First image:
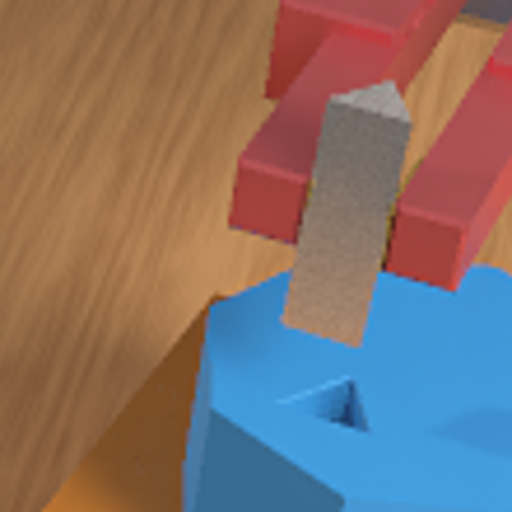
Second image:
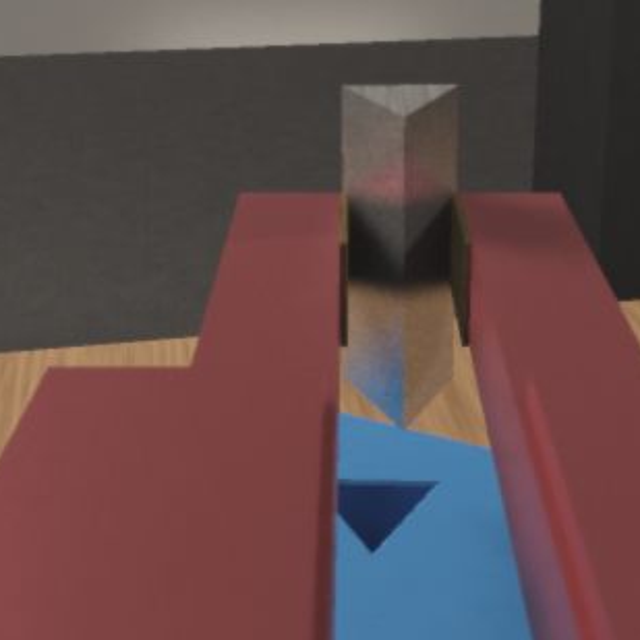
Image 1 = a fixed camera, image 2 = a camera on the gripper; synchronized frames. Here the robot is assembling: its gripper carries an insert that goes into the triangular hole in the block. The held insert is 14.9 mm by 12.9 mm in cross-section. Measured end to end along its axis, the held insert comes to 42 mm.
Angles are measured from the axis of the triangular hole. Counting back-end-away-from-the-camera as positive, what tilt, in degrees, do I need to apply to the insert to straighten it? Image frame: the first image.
-2 degrees
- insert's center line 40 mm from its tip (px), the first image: (374, 113)
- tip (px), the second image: (400, 394)
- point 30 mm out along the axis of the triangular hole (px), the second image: (374, 302)
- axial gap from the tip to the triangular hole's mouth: 15.9 mm
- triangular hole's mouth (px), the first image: (333, 403)
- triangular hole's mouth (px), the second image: (373, 503)
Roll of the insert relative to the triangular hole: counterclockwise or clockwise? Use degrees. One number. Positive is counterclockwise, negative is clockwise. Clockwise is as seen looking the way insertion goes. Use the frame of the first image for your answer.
2
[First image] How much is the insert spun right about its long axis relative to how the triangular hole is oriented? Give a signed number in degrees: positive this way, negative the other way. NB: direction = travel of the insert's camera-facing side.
2
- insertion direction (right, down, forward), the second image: [0.00, 0.97, 0.24]
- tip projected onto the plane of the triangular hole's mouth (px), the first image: (312, 401)
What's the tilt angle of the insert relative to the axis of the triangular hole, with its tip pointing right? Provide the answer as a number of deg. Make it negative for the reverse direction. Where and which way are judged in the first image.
-1
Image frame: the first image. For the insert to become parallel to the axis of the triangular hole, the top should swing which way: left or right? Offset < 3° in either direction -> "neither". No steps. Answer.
neither
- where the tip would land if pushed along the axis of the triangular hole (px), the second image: (399, 498)
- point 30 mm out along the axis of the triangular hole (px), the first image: (363, 257)
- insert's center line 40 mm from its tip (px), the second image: (401, 112)
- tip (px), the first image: (327, 325)
